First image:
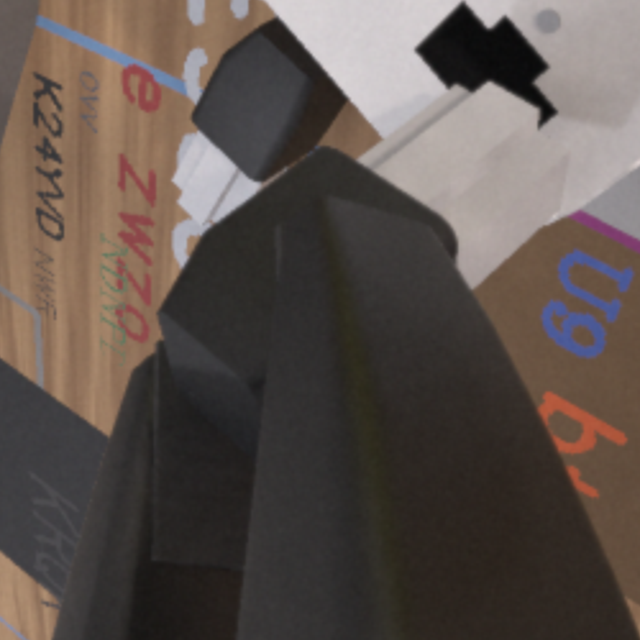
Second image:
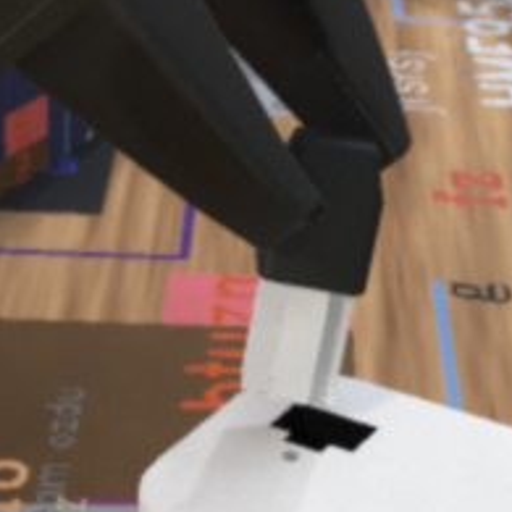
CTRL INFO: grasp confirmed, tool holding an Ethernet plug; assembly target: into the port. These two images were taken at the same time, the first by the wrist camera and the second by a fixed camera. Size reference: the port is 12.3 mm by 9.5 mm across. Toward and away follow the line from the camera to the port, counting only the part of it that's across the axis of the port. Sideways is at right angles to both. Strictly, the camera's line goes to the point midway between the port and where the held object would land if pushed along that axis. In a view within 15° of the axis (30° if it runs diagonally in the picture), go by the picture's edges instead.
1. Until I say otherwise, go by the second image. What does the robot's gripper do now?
Swing the Ethernet plug's rear end 8° left and 16° to the near side, pivoting on its tip. Twist it 31° clockwise, as seen from its rear end. Shift the Ethernet plug 5.1 mm right and 2.4 mm to the near side. Then guide it straight in.
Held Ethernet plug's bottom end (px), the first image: (510, 144)
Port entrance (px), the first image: (484, 79)
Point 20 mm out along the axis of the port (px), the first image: (359, 169)
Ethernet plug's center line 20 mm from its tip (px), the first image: (343, 283)
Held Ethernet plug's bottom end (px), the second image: (286, 390)
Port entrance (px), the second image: (324, 426)
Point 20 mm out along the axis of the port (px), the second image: (331, 287)
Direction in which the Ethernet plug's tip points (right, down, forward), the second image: [-0.21, 0.96, 0.19]
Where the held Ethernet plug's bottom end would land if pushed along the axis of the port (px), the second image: (285, 415)
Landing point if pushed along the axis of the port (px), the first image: (529, 128)
